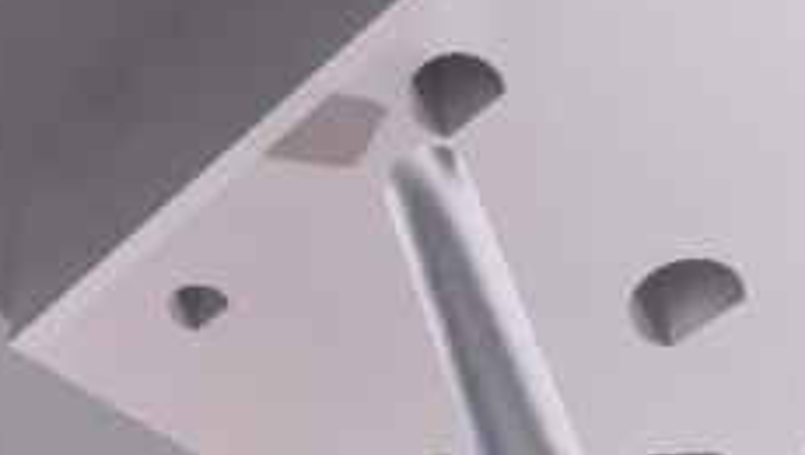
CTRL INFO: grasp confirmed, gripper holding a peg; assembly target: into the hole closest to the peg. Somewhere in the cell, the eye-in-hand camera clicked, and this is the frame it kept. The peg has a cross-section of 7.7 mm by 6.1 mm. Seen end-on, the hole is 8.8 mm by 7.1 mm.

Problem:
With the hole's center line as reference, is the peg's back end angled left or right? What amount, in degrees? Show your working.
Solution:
Leading end at [428, 186]
30 mm back along its center line: [506, 395]
If it were straight, that would be at [452, 440]
The difference has a component of 58.9 px right
At about 12.98 px/mm, that's 58.9 / 12.98 = 4.5 mm
Its back end leans asin(4.5 / 30) = 9° that way, so its leading end points left
Final answer: Right, 9°
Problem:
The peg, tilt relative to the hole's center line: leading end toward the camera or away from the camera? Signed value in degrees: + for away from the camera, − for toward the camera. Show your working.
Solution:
Leading end at [428, 186]
30 mm back along its center line: [506, 395]
If it were straight, that would be at [452, 440]
The difference has a component of 33.9 px toward the camera
At about 8.95 px/mm, that's 33.9 / 8.95 = 3.8 mm
Its back end leans asin(3.8 / 30) = 7° that way, so its leading end points away from the camera
Final answer: 7
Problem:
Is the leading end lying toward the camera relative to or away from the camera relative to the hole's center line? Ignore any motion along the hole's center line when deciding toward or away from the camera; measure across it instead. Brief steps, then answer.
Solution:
Leading end at [428, 186], hole at [456, 96]
Gap along the axis ≈ 7.4 mm
Pushed straight in, it lands at [423, 132]
Its miss has a component of 33.5 px away from the camera
Scale that way ≈ 9.46 px/mm
Offset = 33.5 / 9.46 = 3.5 mm
Final answer: Away
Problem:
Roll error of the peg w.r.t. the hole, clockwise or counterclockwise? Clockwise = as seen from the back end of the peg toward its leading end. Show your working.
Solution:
Across its leading end, its midline runs from [396, 180] to [460, 192]
Matched to the hole, that would run from [404, 166] to [452, 206]
So it's rolled about 28° counterclockwise
Final answer: Counterclockwise
